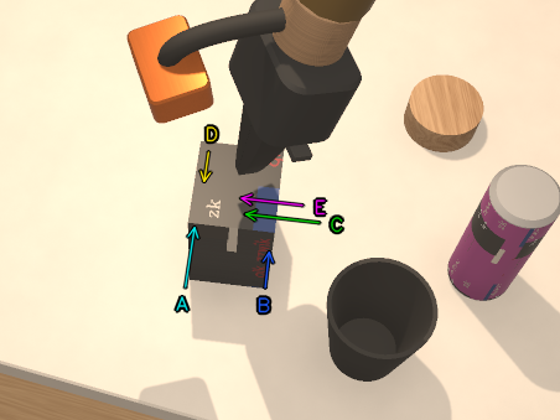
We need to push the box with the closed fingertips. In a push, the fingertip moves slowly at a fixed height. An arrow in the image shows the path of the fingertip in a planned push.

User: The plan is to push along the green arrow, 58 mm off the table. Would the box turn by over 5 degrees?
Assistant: No.
